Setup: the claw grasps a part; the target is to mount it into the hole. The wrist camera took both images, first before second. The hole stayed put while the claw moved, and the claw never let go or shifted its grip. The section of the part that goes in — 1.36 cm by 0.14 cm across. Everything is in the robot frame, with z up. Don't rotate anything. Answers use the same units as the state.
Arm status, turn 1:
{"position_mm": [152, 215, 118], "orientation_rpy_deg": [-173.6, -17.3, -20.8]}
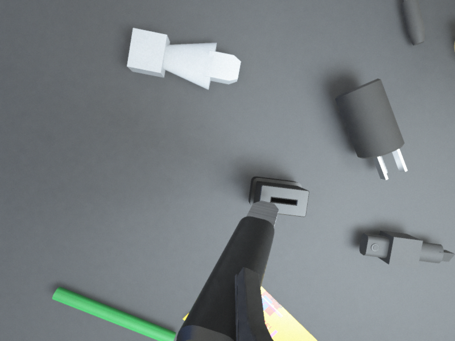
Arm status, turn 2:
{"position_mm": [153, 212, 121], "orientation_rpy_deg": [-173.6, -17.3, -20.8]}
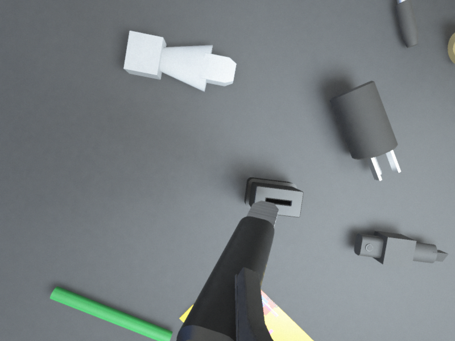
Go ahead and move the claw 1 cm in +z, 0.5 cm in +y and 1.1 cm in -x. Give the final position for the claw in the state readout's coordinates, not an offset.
[142, 217, 131]
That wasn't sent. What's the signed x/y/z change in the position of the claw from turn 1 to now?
[1, -3, 3]
